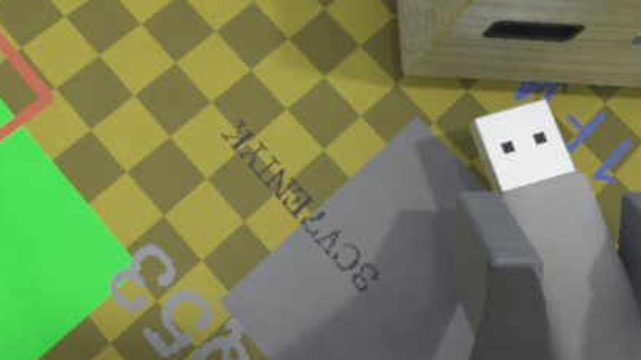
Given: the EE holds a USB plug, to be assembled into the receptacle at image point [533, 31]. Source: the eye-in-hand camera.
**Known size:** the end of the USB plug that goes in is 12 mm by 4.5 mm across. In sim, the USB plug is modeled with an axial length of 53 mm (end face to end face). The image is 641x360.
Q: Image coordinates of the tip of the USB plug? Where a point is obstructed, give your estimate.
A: [506, 111]
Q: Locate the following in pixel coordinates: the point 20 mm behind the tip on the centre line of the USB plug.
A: [556, 236]
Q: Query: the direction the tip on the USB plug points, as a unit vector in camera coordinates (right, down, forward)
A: [-0.27, -0.89, 0.37]
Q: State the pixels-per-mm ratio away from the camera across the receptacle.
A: 2.4
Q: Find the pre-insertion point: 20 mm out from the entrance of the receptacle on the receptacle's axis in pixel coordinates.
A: [551, 163]
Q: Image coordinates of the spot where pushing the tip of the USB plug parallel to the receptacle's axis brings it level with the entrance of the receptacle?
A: [500, 62]
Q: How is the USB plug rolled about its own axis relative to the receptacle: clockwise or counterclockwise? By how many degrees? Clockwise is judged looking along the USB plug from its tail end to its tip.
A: 9° counterclockwise
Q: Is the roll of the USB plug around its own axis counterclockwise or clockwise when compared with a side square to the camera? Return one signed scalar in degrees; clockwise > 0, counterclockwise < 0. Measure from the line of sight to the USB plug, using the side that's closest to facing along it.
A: 19
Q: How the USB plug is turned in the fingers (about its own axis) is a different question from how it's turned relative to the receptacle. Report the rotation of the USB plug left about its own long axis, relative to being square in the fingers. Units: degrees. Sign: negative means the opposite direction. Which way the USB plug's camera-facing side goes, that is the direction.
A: 0
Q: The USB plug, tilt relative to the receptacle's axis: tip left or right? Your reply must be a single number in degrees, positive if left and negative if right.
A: 14
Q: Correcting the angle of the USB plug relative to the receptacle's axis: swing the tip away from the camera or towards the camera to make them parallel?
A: away
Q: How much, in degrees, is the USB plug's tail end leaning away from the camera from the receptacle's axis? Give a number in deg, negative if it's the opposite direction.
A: 7
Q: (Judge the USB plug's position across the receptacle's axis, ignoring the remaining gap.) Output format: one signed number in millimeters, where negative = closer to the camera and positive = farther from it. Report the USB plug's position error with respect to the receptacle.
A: 12
